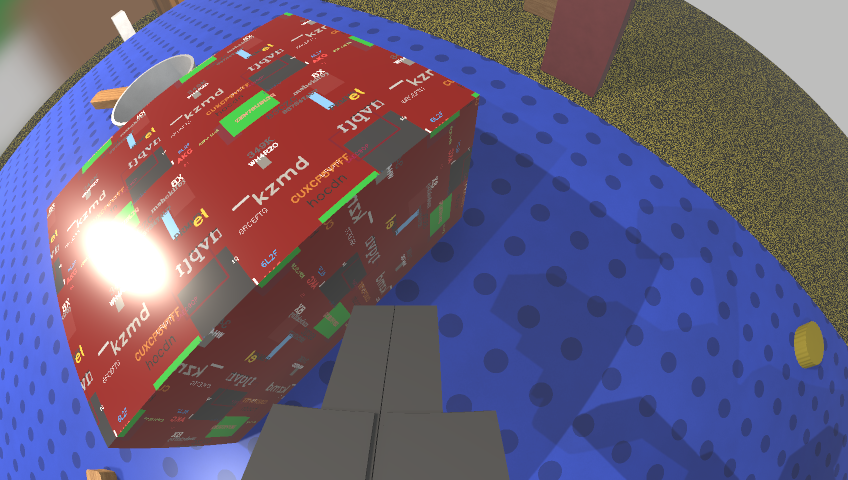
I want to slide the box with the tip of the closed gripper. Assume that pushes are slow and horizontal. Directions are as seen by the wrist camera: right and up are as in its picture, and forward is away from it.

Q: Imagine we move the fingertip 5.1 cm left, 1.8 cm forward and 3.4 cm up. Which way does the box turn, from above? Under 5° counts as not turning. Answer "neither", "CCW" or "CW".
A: neither

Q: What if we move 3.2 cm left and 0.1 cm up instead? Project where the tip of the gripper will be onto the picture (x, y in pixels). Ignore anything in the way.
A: (302, 324)

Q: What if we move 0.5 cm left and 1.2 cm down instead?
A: (382, 364)

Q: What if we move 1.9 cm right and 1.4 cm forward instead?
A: (451, 320)

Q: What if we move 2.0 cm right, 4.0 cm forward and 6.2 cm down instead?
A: (447, 428)

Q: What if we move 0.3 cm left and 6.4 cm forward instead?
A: (399, 297)

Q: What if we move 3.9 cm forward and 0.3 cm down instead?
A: (403, 315)

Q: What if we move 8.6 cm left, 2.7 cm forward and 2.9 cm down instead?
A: (223, 363)
